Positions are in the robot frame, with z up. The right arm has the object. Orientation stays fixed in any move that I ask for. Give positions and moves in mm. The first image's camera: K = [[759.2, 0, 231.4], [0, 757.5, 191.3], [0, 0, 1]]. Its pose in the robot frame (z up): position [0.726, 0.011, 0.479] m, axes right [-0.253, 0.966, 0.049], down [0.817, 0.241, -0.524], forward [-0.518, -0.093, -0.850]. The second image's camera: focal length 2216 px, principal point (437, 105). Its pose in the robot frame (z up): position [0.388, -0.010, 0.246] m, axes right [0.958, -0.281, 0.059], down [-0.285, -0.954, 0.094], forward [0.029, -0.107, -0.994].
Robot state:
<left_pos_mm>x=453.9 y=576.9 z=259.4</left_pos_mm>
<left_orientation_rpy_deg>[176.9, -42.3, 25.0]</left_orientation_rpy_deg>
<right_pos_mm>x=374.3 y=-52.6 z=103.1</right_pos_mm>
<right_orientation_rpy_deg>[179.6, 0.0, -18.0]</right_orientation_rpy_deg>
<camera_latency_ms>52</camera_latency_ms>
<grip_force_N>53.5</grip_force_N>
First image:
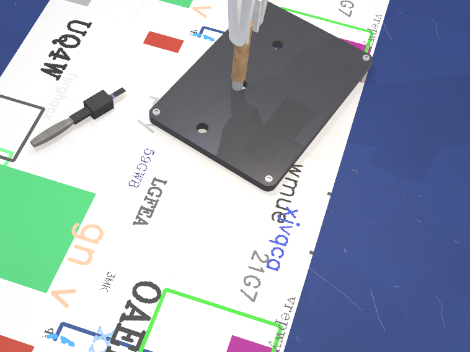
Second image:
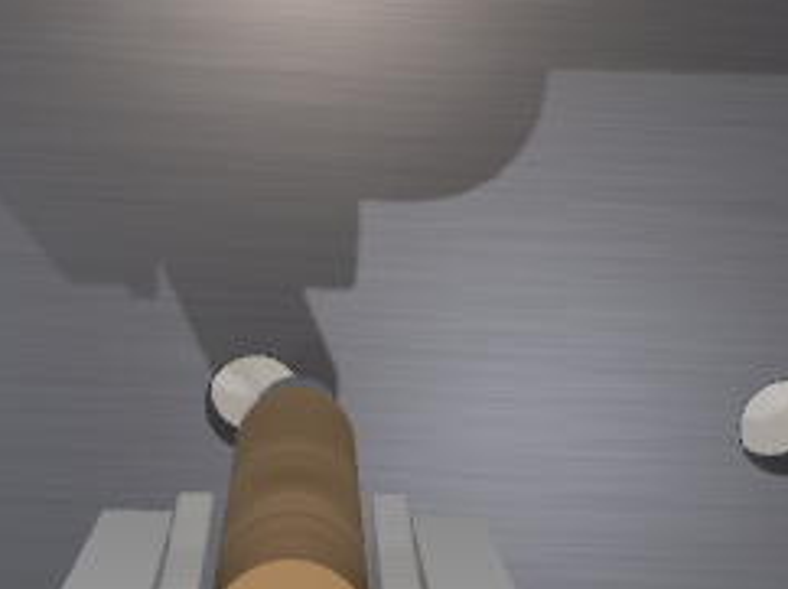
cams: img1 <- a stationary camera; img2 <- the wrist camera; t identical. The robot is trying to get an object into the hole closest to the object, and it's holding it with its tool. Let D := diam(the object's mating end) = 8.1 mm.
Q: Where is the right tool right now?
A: x=374.3 y=-52.6 z=103.1
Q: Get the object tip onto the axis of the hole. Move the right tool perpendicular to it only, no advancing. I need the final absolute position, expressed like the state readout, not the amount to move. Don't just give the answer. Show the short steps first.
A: Now at x=374.3 y=-52.6 z=103.1
Move by x=-3.2 y=2.5 z=0.0
x: 374.3 - 3.2 = 371.1
y: -52.6 + 2.5 = -50.1
z: 103.1 + 0.0 = 103.1
=> x=371.1 y=-50.1 z=103.1
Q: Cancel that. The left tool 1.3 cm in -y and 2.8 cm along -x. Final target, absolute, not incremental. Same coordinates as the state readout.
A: x=425.9 y=563.9 z=259.4
